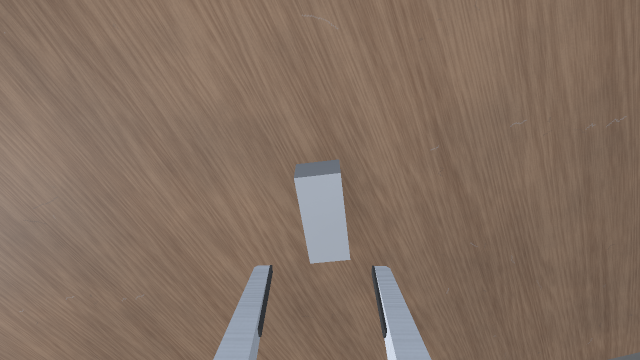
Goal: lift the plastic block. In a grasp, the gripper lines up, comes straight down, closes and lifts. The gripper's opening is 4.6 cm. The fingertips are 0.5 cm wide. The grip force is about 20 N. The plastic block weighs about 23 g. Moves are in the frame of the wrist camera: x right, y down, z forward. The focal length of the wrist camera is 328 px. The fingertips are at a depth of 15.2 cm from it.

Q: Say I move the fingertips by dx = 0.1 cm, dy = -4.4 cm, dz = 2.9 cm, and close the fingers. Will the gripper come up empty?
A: No

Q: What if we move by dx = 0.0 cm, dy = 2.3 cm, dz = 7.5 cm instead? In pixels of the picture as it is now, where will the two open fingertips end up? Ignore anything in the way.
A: (288, 271) and (354, 272)

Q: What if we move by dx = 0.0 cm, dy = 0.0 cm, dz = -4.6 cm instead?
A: (252, 306) and (393, 307)

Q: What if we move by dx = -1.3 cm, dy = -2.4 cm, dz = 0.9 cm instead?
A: (249, 214) and (342, 214)

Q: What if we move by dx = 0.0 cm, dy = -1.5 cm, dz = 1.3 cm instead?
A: (276, 232) and (367, 232)

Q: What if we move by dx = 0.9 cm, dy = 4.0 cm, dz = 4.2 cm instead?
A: (298, 317) and (376, 318)

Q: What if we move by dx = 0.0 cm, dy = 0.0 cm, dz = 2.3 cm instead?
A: (278, 256) and (364, 257)

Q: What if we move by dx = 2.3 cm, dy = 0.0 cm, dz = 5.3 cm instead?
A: (321, 245) and (395, 246)

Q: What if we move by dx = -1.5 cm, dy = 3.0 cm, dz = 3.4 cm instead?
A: (254, 305) and (335, 306)
